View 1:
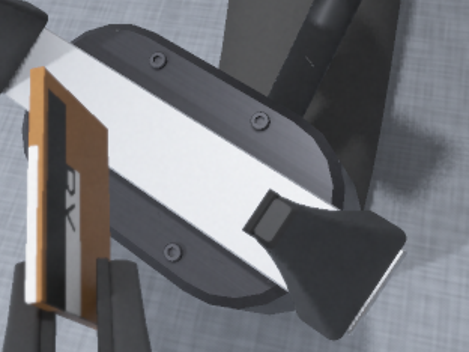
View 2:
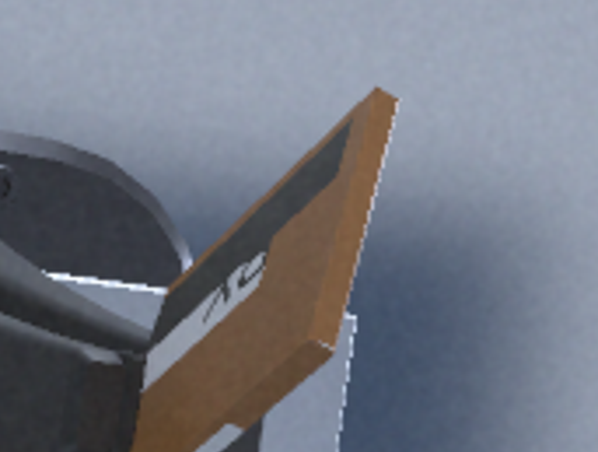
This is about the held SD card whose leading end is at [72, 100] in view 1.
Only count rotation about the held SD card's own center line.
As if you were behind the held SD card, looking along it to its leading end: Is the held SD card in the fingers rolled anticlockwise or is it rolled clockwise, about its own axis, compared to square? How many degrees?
23 deg anticlockwise
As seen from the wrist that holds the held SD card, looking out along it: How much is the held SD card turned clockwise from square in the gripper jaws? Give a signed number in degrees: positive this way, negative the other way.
-23
